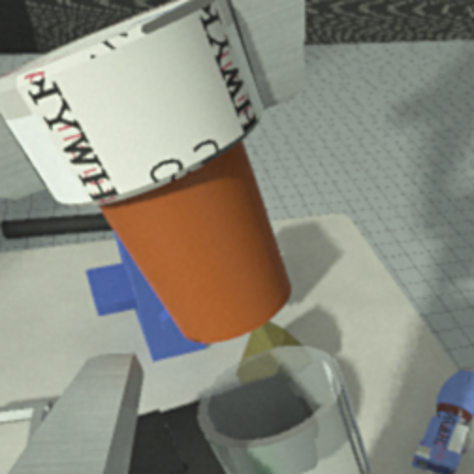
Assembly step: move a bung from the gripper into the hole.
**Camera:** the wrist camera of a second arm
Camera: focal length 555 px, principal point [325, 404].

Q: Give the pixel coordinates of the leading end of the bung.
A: [235, 305]

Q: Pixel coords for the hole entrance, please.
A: [269, 392]

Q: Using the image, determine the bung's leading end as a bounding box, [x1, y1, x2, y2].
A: [181, 272, 291, 343]

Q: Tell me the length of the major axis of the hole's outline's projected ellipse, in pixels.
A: 131 px

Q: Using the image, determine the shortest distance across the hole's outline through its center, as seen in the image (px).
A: 78 px

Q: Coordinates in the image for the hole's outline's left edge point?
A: [208, 418]

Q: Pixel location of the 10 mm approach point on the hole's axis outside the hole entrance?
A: [252, 353]

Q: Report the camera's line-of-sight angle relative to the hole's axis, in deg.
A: 53 deg

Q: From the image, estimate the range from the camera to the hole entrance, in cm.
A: 11.3 cm

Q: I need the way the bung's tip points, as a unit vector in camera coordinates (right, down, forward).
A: [0.30, 0.71, 0.64]

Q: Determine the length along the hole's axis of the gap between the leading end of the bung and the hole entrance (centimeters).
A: 1.6 cm

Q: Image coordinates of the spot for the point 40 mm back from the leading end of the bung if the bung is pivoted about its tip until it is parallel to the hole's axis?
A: [140, 82]

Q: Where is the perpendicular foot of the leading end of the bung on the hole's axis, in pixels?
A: [241, 327]

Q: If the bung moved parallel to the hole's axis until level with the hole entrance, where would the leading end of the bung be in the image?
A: [262, 368]

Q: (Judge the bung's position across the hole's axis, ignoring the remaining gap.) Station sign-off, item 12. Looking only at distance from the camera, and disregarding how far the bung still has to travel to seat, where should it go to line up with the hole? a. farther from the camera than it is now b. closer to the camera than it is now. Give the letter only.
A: b

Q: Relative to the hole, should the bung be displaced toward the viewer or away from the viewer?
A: Toward the viewer

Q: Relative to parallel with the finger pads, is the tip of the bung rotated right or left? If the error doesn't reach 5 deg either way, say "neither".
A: neither

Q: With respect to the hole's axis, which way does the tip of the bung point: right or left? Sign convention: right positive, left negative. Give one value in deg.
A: 3
